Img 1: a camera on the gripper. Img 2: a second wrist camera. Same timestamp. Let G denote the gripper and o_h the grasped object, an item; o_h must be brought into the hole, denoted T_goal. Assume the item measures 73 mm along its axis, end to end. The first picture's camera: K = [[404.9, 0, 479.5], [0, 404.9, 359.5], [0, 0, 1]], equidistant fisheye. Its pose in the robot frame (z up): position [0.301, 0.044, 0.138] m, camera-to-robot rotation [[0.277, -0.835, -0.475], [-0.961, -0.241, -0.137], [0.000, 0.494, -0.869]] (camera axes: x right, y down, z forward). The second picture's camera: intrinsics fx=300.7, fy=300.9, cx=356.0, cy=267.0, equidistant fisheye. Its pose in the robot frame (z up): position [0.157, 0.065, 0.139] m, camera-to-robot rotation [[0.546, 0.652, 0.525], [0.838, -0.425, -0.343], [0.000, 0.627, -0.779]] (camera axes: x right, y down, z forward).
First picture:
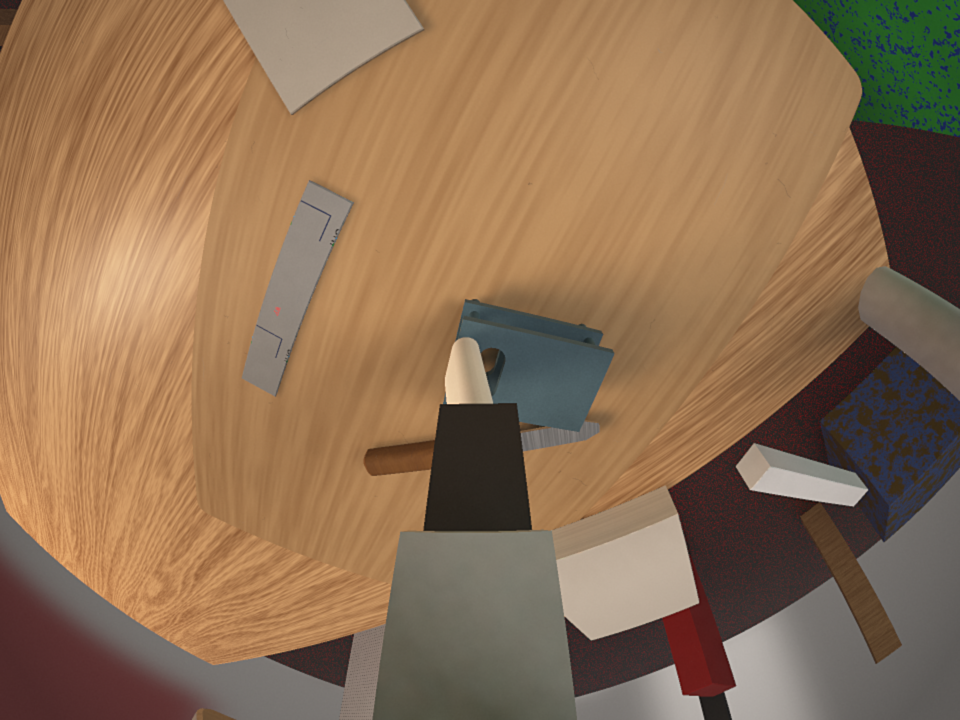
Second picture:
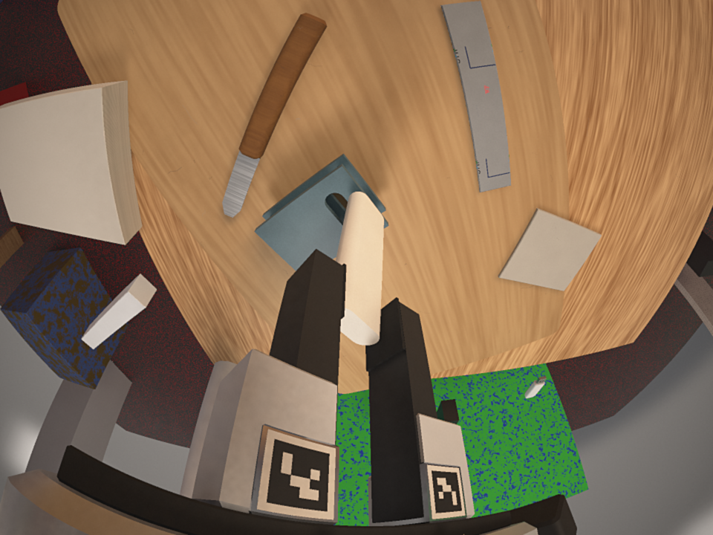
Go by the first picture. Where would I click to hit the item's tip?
(461, 364)
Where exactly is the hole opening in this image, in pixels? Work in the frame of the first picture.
(487, 374)
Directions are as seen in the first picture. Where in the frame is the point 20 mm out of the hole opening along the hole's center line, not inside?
(488, 402)
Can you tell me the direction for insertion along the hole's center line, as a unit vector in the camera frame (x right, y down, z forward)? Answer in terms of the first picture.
[0.00, -0.49, 0.87]
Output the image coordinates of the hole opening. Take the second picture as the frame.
(343, 211)
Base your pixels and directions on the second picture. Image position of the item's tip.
(366, 210)
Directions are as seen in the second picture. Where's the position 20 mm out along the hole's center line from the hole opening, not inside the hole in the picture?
(341, 231)
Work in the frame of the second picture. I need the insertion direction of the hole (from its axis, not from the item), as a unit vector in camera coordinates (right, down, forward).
[0.00, -0.63, 0.78]
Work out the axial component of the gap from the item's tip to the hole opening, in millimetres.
4.6 mm
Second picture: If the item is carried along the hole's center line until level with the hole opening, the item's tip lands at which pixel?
(366, 206)
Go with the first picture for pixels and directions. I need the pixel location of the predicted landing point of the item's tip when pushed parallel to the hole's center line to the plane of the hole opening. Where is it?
(461, 359)
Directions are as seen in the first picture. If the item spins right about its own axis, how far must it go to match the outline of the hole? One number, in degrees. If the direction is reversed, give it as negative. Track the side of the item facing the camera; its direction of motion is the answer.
-1
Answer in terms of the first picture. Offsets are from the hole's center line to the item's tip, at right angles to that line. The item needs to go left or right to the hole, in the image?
Right
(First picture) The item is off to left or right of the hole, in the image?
Left
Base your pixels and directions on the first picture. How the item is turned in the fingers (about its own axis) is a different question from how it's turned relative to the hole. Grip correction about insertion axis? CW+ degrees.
-15°
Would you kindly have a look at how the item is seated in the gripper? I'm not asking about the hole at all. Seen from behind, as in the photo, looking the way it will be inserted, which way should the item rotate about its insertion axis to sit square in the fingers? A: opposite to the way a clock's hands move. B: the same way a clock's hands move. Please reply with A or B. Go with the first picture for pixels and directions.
A
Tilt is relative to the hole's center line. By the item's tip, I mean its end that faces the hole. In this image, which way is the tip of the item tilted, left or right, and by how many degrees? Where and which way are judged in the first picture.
Left, 7 degrees
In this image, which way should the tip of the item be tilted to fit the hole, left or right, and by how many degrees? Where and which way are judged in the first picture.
Right, 7 degrees
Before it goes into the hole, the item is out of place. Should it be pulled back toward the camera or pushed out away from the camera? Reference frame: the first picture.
Pushed out
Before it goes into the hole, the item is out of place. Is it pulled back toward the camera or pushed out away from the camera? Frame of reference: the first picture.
Pulled back
